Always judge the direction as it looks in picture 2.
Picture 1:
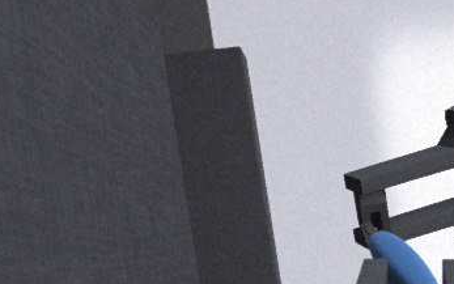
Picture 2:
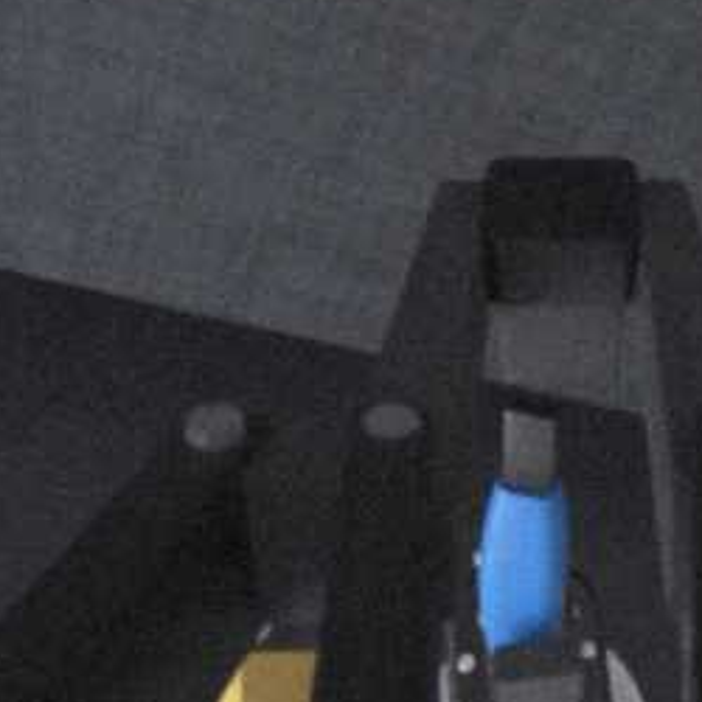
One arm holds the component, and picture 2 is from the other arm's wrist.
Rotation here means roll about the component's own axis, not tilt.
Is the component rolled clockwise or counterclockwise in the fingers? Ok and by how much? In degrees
19° clockwise
